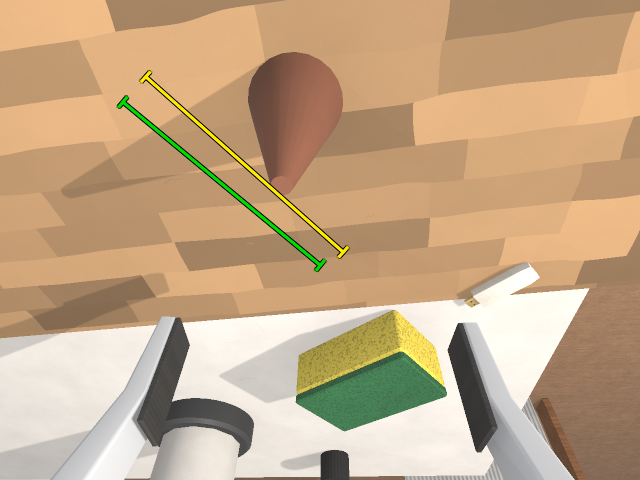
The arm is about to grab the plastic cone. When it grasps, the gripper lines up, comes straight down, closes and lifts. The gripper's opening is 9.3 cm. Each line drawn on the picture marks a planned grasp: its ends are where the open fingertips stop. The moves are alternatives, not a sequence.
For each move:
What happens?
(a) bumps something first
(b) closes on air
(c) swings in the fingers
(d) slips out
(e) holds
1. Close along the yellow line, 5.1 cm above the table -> d
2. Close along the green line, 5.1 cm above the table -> b
